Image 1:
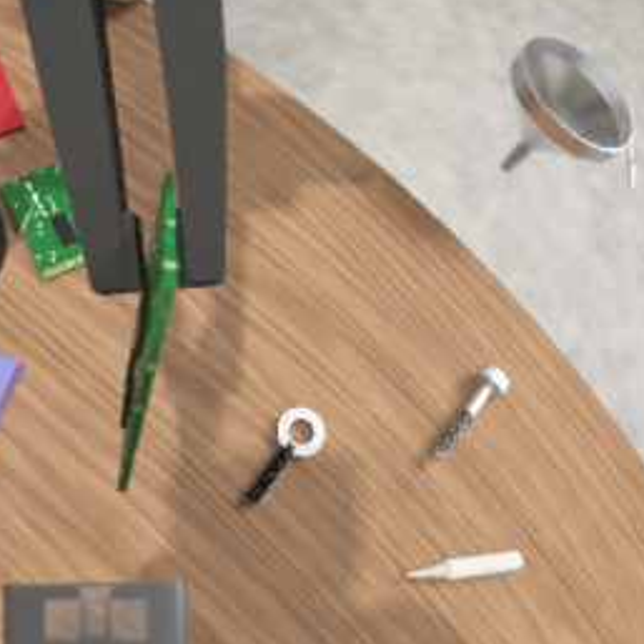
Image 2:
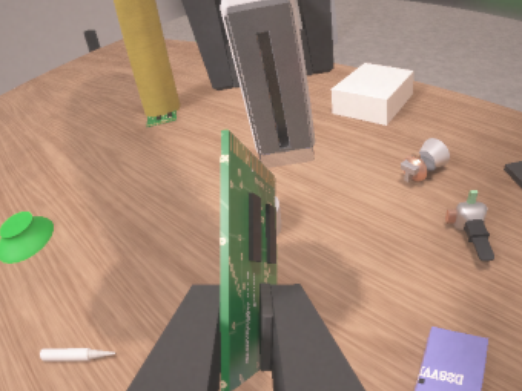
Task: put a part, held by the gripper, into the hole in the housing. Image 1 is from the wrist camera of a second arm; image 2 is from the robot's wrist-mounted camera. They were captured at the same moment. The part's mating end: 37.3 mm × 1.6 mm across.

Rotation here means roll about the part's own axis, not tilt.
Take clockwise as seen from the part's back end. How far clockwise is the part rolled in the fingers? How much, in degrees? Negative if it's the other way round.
-18
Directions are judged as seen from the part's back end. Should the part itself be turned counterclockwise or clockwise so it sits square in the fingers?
Clockwise
